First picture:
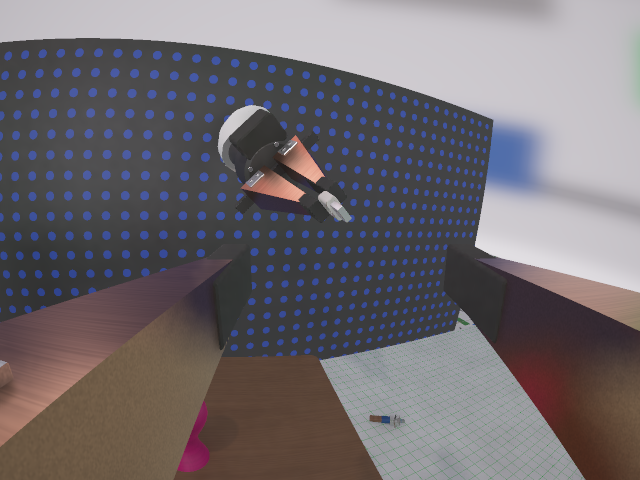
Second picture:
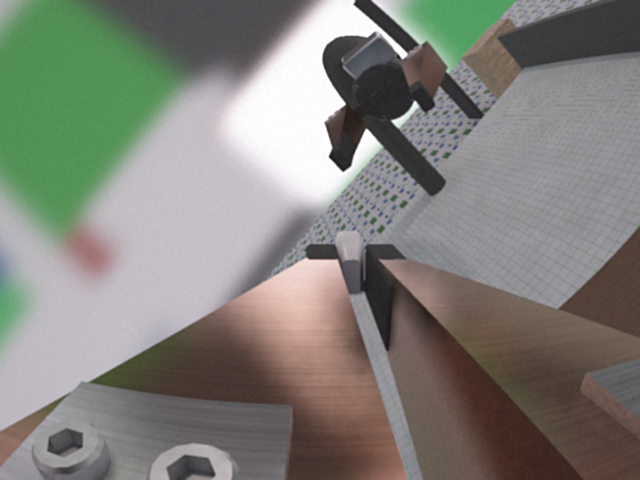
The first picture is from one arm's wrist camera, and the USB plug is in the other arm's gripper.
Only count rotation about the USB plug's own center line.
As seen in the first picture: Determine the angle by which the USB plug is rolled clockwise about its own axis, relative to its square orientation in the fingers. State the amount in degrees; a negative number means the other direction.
+2.3

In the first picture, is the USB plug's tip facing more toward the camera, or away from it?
Toward
